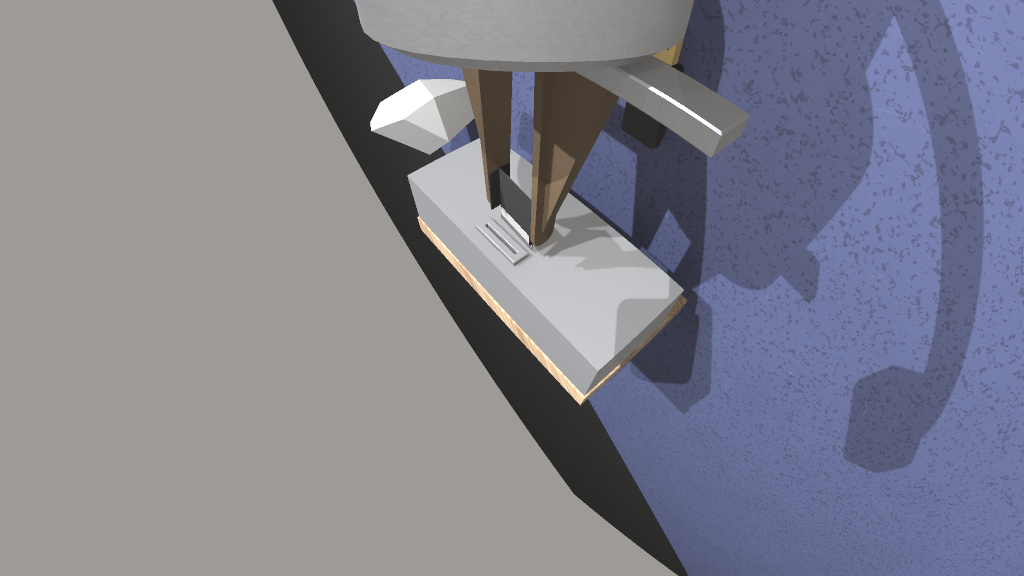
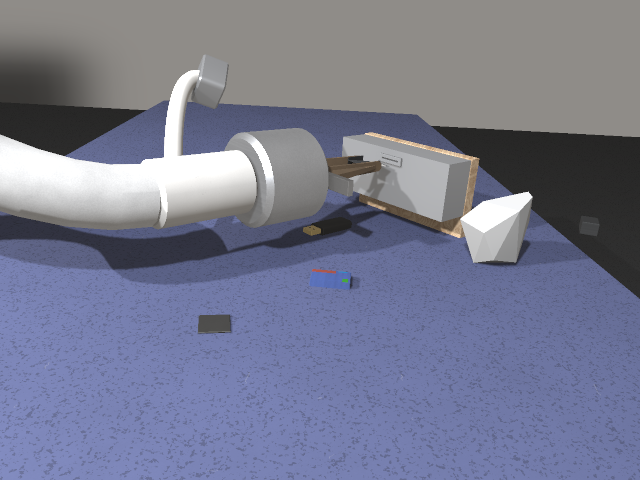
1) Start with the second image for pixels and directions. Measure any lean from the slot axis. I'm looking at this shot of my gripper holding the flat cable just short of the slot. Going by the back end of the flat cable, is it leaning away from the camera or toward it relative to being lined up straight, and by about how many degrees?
Away from the camera, 8.0°
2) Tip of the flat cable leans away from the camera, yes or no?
No
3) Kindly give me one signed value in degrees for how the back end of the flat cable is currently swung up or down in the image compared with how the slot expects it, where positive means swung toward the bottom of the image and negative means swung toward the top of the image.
-10.5°
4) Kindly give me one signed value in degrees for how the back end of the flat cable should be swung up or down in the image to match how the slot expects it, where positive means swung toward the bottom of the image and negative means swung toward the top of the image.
+10.5°
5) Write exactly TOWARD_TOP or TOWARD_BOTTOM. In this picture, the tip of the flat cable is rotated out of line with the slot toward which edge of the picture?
TOWARD_BOTTOM
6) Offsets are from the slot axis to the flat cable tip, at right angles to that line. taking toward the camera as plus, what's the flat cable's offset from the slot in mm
-6.0 mm
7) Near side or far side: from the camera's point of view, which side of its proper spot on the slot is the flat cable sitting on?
Far side
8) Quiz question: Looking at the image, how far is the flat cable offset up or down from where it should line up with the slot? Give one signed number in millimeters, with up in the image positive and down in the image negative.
-3.0 mm
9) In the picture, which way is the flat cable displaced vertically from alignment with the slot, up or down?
Down
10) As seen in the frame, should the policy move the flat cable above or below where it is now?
Above
